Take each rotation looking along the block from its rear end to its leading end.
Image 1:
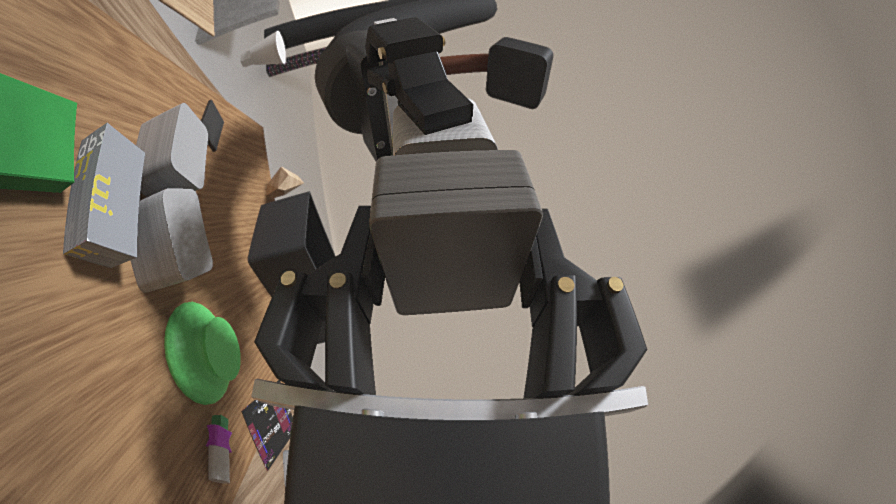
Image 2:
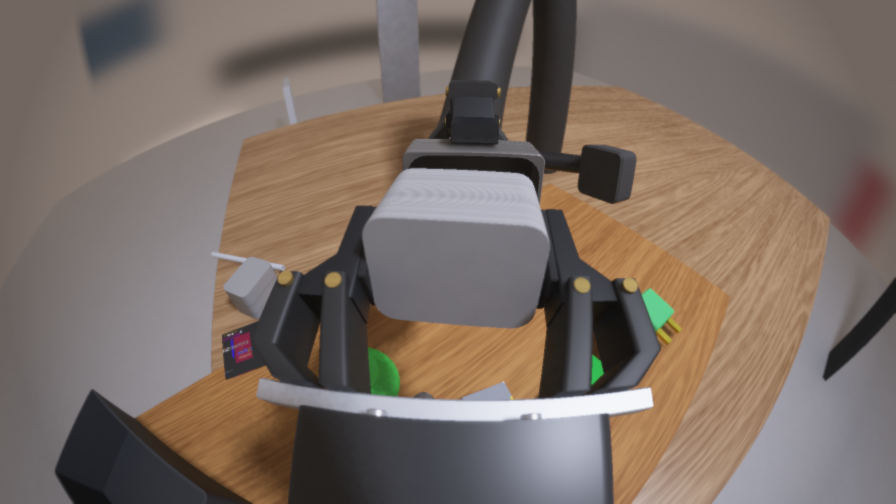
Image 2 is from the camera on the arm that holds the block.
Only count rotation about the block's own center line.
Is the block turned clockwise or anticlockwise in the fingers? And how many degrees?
0°

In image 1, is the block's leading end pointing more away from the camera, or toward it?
Toward
